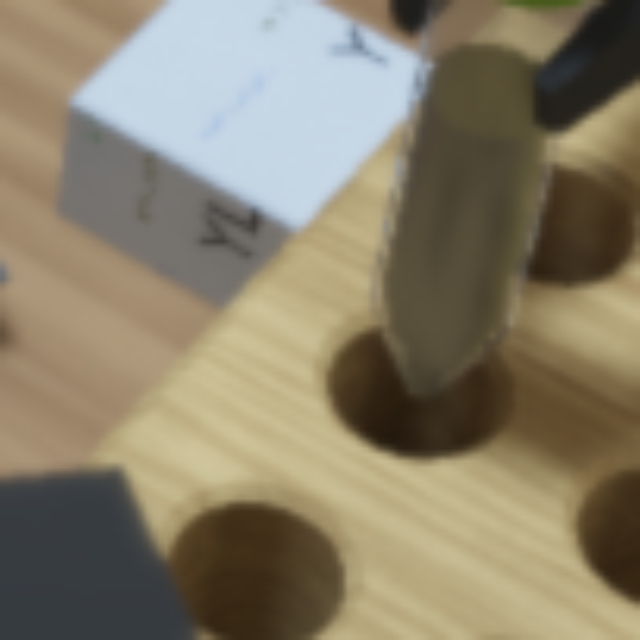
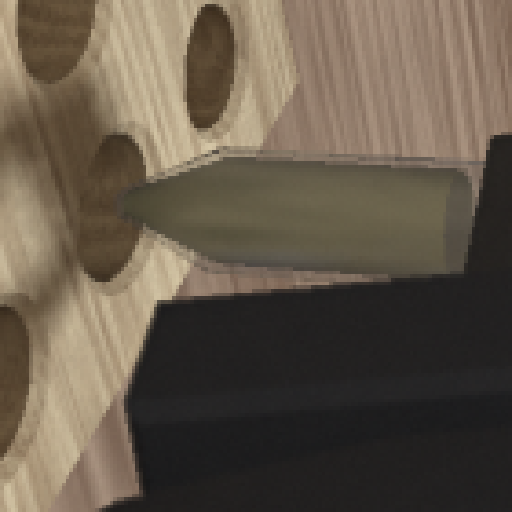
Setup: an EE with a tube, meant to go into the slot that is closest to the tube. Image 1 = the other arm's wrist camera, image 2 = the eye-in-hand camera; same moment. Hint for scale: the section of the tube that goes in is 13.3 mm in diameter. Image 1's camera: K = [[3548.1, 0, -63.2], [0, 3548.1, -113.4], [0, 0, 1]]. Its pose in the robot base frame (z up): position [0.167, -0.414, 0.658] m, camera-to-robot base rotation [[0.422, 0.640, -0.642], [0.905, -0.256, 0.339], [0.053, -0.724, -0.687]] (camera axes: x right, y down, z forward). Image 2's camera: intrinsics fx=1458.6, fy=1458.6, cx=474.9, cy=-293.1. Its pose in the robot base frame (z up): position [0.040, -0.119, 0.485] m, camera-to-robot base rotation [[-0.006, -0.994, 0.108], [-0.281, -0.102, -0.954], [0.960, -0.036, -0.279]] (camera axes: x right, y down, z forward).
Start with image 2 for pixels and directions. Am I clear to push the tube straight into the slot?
Yes. It's lined up and straight, so push it straight in.
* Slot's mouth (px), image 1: x=414, y=382
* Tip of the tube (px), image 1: x=422, y=383
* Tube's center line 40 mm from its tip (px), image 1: x=490, y=91
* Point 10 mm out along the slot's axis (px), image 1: x=430, y=313
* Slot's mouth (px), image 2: x=123, y=207
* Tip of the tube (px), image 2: x=121, y=202
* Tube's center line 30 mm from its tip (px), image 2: x=369, y=219
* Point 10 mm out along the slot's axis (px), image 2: x=202, y=212
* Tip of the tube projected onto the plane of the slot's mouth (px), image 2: x=120, y=202
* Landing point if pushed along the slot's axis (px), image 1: x=422, y=384
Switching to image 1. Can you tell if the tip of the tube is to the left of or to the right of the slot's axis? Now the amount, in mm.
Right, 0.8 mm
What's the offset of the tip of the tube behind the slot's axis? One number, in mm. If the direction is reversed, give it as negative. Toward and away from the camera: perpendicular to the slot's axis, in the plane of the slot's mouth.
-0.1
